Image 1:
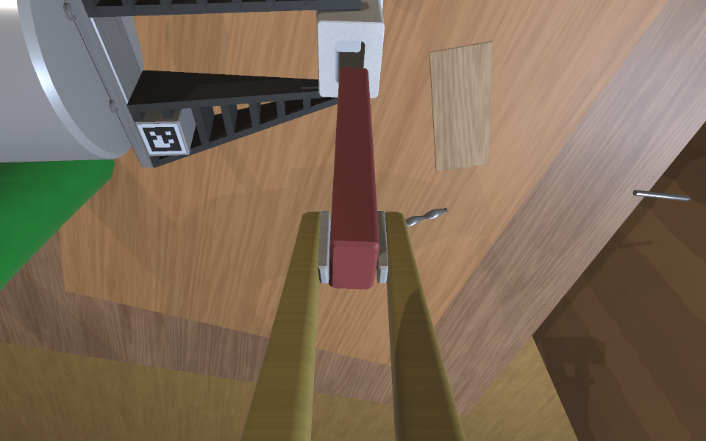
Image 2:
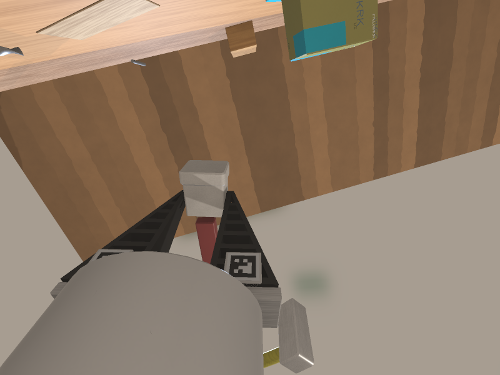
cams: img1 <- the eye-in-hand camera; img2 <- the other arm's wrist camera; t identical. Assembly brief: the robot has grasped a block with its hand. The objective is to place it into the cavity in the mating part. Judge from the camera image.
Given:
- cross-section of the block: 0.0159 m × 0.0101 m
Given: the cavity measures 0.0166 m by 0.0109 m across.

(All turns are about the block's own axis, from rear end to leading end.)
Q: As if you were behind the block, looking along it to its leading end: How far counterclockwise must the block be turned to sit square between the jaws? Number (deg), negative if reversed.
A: +3.4
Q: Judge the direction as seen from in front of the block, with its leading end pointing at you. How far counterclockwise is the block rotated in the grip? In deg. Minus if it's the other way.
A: +3.4
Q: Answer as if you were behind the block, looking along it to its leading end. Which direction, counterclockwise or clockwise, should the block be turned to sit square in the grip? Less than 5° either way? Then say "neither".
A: neither
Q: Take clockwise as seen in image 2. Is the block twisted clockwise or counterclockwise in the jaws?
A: counterclockwise
